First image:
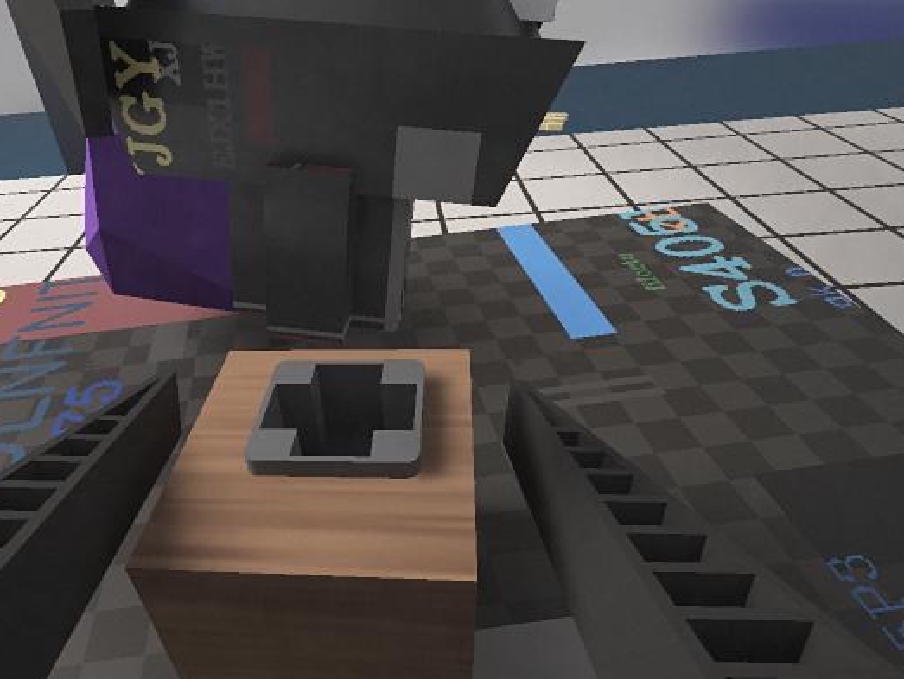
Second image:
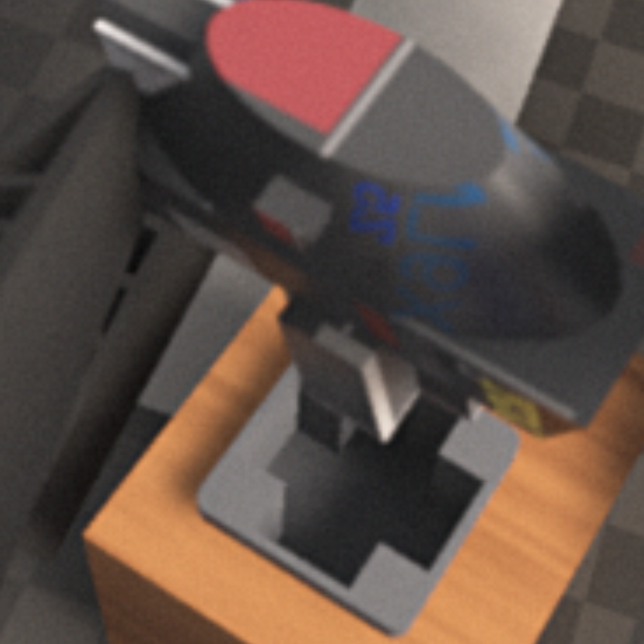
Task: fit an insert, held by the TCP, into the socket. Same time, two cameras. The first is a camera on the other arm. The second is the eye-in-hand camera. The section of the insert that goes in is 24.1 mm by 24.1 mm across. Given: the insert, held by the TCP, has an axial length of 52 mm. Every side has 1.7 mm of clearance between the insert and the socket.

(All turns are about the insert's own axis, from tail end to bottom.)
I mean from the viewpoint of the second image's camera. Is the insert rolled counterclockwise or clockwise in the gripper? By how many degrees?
32 deg clockwise
